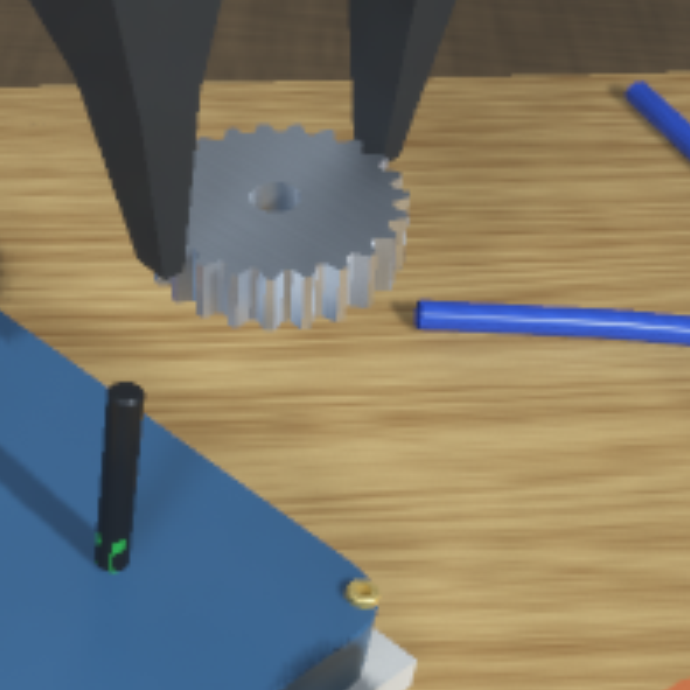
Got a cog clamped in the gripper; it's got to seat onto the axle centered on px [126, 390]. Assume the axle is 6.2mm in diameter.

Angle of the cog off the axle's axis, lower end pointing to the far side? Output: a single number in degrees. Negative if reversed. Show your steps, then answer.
If it were straight, the cog would be seen about 57° from end-on
It's seen about 52° from end-on
Its back end leans 57 - 52 = 5° to the near side, so its lower end points to the far side
So: +5
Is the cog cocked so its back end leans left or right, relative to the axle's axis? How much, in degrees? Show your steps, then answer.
Lower end at (274, 248)
10 mm back along its center line: (275, 199)
If it were straight, that would be at (281, 197)
The difference has a component of 5.9 px left
At about 6.22 px/mm, that's 5.9 / 6.22 = 0.9 mm
Its back end leans asin(0.9 / 10) = 5° that way, so its lower end points right
So: 5° left
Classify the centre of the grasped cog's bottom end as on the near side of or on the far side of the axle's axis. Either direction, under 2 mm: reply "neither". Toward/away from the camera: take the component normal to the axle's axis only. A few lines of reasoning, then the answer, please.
Lower end at (274, 248), axle at (126, 390)
Gap along the axis ≈ 13.7 mm
Pushed straight on, it lands at (264, 315)
Its miss has a component of 89.9 px to the far side
Scale that way ≈ 3.58 px/mm
Offset = 89.9 / 3.58 = 25.1 mm
So: Far side
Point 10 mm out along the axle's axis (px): (130, 340)
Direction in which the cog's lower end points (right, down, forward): [0.09, 0.73, 0.68]
